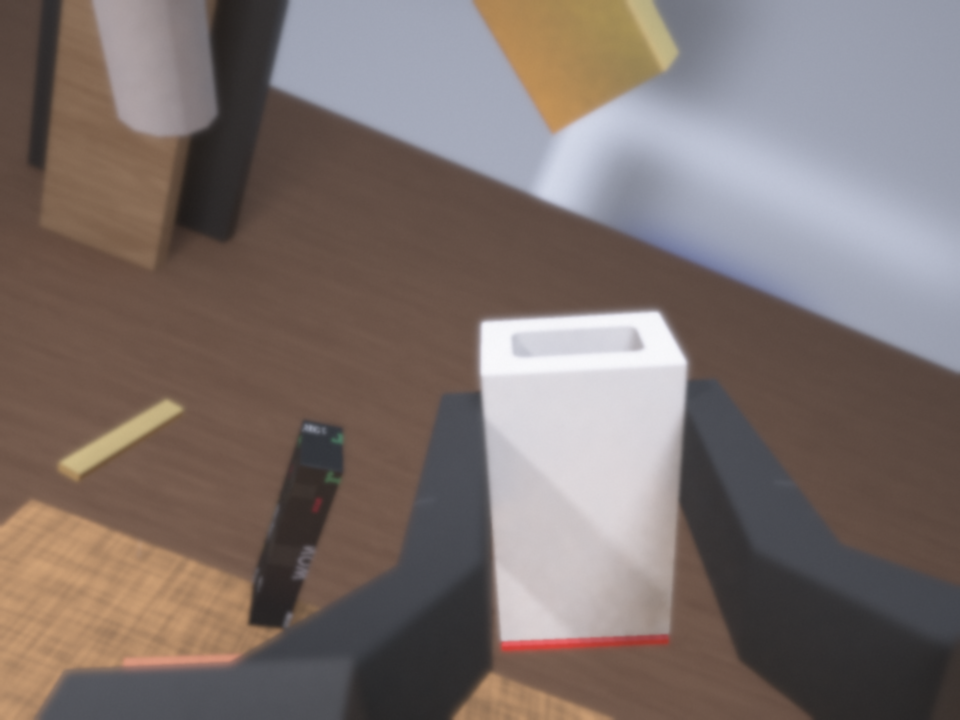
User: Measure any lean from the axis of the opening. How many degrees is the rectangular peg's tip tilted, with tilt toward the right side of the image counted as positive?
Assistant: 29.9°
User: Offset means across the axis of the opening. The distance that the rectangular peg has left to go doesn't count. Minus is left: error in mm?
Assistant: 3.5 mm
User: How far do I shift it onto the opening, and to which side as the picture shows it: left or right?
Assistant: 3.5 mm to the left
